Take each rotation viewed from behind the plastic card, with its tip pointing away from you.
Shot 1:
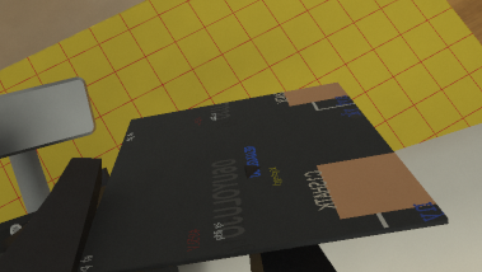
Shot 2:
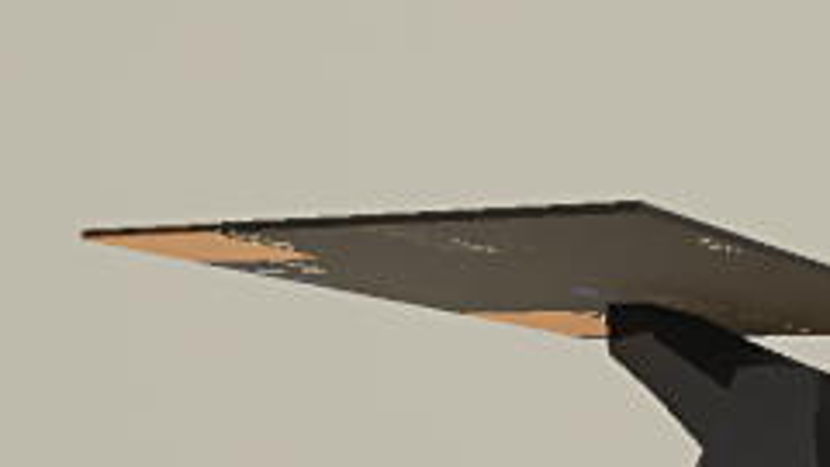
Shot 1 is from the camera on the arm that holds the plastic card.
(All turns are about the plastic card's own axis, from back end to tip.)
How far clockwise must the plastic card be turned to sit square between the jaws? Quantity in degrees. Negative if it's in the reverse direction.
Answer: 14
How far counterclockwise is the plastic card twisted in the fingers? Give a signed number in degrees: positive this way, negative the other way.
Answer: 14
